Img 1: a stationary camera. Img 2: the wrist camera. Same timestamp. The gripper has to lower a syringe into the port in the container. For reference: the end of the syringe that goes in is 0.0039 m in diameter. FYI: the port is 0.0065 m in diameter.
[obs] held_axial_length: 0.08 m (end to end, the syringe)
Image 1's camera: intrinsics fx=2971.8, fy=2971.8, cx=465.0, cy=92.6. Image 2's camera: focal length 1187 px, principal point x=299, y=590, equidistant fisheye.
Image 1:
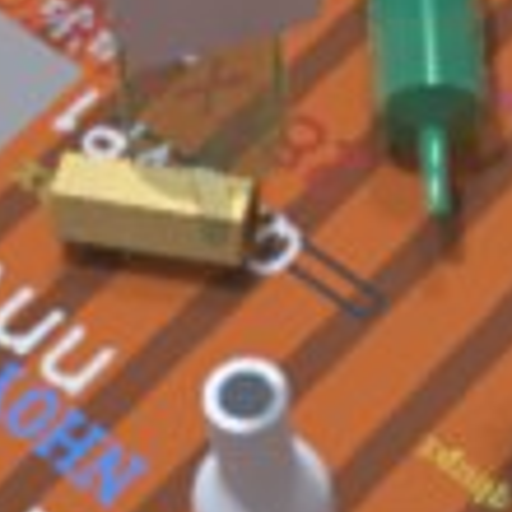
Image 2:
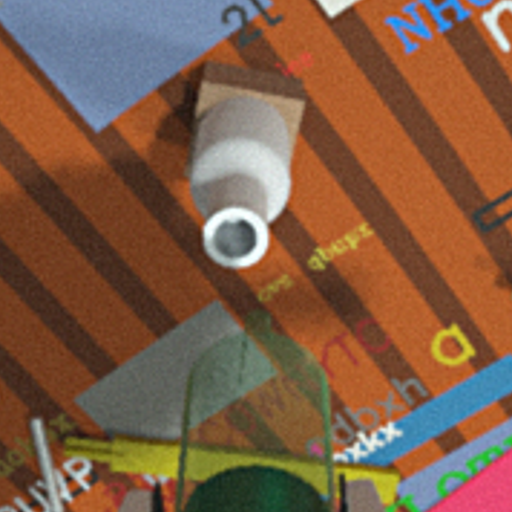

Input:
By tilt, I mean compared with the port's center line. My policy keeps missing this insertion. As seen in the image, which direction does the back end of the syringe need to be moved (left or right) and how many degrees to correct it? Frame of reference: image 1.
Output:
Left, 3 degrees
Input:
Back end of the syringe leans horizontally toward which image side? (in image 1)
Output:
Right
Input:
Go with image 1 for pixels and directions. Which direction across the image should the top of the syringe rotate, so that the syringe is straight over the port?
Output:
Left
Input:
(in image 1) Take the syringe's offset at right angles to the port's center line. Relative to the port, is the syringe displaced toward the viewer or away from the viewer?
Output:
Away from the viewer
